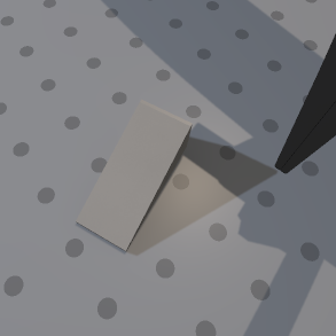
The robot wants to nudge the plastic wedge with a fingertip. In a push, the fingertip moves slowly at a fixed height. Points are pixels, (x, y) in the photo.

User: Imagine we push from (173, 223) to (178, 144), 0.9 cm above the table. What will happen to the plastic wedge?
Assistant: It slides, and turns counterclockwise by about 10° (seen from above).
